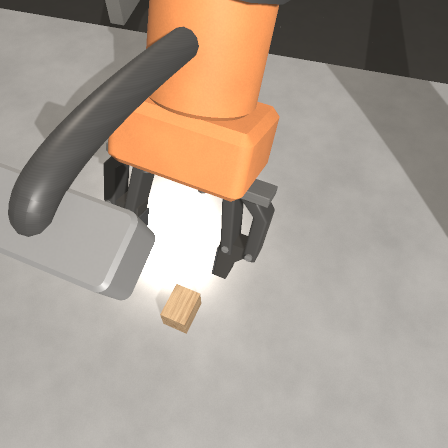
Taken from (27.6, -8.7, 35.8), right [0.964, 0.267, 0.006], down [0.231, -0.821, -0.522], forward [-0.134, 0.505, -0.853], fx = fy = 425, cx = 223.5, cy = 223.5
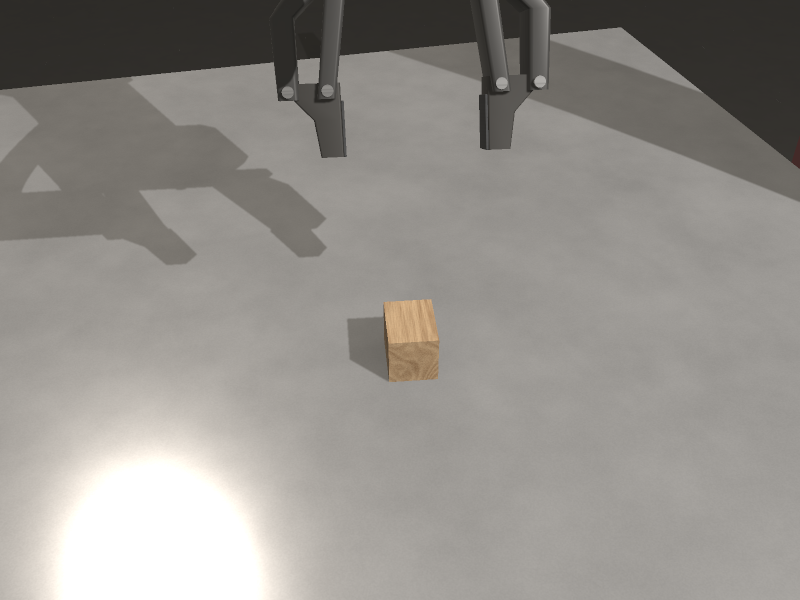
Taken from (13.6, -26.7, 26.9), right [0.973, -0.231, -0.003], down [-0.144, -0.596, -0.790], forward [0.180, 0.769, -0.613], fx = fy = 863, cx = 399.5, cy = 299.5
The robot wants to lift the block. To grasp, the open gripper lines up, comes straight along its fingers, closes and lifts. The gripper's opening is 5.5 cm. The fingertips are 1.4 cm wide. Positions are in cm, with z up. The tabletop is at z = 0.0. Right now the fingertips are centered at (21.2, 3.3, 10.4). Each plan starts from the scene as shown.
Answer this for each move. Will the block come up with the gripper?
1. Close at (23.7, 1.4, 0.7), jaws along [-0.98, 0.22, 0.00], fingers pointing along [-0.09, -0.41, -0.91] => No.
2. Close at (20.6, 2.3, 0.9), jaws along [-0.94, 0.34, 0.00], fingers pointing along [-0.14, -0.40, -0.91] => Yes.
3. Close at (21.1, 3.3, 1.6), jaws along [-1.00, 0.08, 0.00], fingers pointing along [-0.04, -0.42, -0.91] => Yes.
